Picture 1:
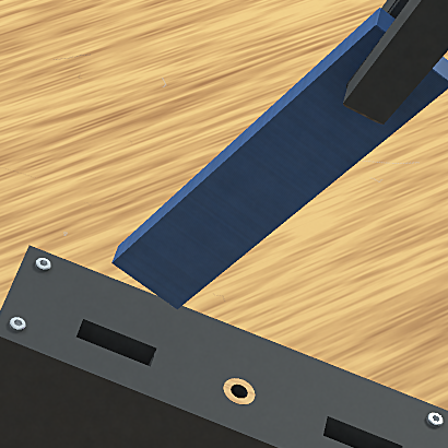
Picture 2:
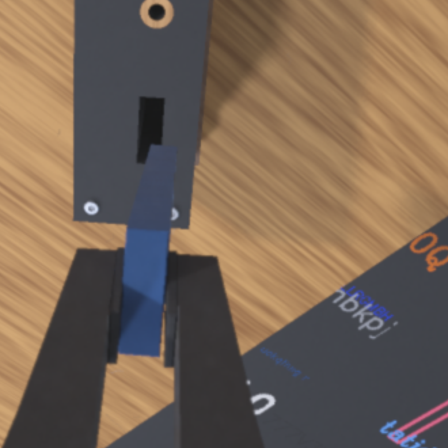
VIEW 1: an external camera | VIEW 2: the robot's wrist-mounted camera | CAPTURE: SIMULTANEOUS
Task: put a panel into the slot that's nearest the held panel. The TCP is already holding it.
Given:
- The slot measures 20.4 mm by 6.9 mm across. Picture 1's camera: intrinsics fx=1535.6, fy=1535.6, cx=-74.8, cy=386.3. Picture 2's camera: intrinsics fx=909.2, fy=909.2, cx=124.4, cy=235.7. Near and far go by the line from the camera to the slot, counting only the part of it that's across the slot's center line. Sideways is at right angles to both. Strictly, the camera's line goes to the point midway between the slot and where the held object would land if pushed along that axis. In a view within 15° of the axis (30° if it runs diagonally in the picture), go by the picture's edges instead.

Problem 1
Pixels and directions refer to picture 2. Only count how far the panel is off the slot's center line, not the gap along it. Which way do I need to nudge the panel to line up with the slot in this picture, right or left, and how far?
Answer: Left, 5 mm
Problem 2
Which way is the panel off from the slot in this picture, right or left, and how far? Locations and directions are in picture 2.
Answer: Right, 5 mm
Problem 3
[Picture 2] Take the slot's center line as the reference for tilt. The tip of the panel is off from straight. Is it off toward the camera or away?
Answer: away
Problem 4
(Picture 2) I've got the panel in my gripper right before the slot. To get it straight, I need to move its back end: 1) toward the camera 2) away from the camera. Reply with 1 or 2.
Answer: 2
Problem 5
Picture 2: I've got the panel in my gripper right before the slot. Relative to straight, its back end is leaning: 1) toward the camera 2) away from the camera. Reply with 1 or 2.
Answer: 1
